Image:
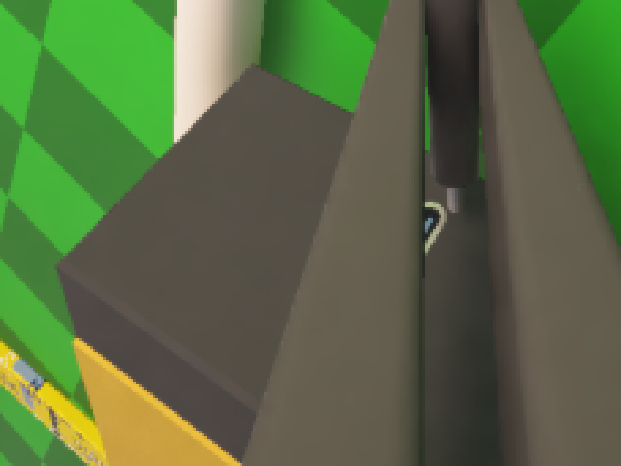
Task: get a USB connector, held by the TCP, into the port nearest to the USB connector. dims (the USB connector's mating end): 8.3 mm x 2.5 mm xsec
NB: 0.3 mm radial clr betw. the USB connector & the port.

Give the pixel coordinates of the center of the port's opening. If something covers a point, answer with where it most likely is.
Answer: (418, 234)
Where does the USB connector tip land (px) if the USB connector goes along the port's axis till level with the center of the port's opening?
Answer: (456, 202)
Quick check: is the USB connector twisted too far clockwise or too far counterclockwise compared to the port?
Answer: counterclockwise
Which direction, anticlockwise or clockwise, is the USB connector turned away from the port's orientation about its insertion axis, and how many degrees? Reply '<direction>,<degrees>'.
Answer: anticlockwise,31
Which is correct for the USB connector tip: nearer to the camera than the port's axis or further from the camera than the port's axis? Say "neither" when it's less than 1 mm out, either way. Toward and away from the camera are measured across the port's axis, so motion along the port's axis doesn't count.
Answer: further
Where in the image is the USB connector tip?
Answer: (456, 187)
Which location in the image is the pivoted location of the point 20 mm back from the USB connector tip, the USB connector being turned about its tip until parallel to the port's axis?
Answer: (455, 81)
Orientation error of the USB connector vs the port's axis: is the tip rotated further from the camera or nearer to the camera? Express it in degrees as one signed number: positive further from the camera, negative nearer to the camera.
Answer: -2
